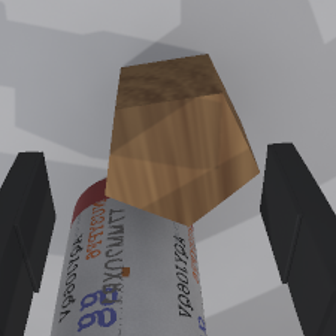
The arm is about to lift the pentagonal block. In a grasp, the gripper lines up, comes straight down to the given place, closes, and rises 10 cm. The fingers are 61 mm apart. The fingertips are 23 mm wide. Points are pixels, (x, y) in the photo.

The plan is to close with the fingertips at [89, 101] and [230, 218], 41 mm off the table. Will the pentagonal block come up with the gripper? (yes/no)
no
